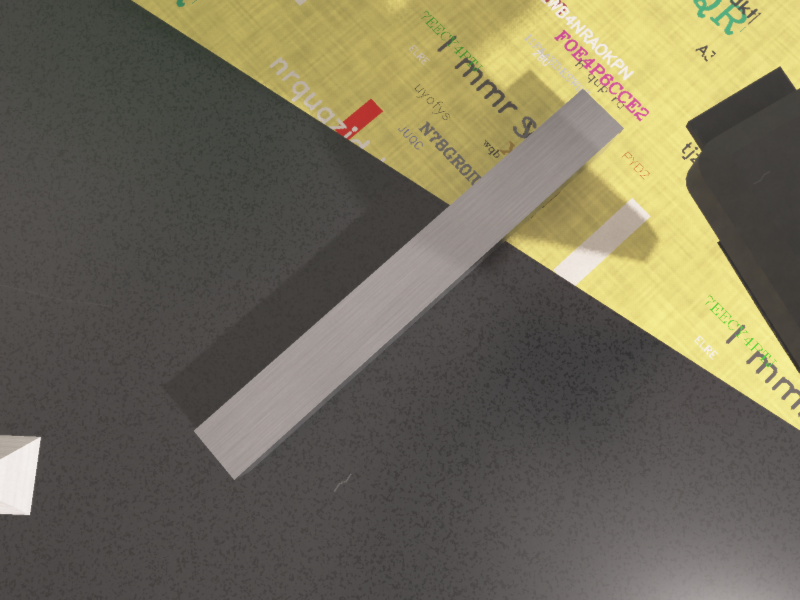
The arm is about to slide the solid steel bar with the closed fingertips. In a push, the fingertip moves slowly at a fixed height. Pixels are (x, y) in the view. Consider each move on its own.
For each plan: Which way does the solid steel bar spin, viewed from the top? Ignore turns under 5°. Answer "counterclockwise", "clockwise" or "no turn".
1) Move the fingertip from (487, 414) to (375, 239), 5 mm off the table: clockwise
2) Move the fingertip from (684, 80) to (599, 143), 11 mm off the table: no turn
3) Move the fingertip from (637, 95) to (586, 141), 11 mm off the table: no turn
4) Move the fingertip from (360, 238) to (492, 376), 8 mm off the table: counterclockwise
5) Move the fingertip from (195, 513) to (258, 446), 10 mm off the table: no turn
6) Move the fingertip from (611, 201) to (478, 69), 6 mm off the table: counterclockwise
